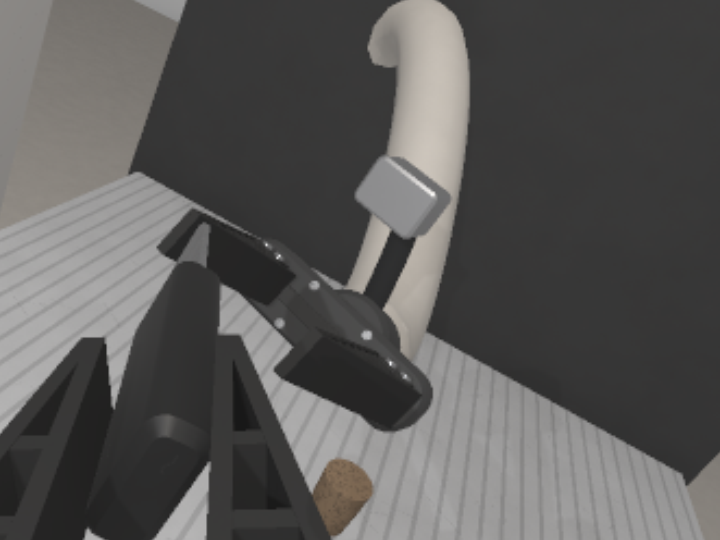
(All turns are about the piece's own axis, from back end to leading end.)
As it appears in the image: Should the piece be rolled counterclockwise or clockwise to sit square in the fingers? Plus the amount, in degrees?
32° counterclockwise

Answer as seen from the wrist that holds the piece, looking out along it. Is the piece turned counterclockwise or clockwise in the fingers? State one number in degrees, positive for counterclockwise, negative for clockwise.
-32

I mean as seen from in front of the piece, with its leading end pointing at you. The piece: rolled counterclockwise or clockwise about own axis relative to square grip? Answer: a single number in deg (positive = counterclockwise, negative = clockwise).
32
